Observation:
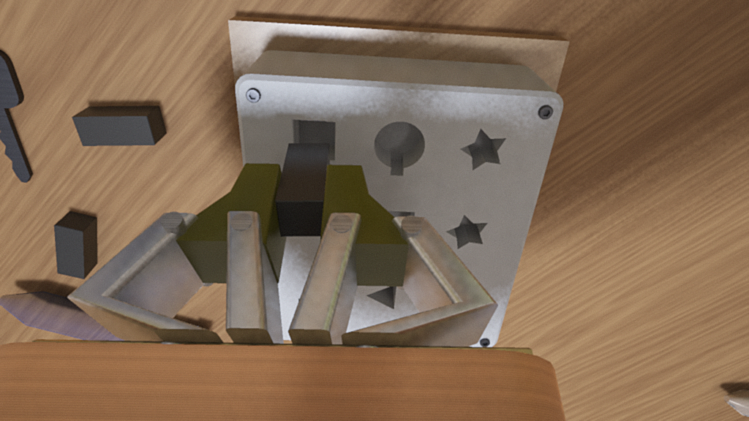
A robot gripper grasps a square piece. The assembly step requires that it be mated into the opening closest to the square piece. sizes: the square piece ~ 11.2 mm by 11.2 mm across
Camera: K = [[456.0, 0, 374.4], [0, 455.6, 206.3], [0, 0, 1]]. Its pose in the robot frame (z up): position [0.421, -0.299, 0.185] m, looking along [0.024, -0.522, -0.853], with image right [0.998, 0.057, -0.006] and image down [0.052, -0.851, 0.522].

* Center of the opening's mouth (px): (314, 140)
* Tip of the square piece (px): (310, 159)
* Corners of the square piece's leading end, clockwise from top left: (288, 142), (329, 142), (330, 176), (292, 176)
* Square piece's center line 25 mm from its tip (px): (302, 214)
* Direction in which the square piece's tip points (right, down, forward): [-0.03, -0.61, 0.79]
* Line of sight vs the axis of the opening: 24°
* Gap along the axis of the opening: 8 mm
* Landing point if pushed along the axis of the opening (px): (313, 148)
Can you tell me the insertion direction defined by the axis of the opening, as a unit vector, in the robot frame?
[0.00, 0.00, -1.00]
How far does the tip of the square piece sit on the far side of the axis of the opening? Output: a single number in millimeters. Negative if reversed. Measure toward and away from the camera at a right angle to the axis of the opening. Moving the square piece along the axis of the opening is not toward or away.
+2
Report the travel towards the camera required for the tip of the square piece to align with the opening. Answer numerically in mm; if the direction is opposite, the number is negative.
+2
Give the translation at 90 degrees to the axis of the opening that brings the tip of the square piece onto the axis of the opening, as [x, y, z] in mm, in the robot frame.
[0.2, 2.4, 0.0]
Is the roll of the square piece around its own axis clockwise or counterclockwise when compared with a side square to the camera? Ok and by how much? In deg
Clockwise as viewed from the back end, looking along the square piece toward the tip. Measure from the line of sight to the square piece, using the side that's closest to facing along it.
Counterclockwise, 11°
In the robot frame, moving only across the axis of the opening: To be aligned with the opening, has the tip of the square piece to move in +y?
Yes
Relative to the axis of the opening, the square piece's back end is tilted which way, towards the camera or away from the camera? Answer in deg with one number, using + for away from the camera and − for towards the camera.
+5
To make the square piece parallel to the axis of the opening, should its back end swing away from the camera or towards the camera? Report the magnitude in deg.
Towards, 5°
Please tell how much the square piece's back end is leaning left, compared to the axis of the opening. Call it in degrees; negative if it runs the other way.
-4
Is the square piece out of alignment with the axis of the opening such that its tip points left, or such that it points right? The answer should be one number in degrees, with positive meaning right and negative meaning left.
-4
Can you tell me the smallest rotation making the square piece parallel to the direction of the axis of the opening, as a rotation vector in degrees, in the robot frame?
[-6, -3, 0]
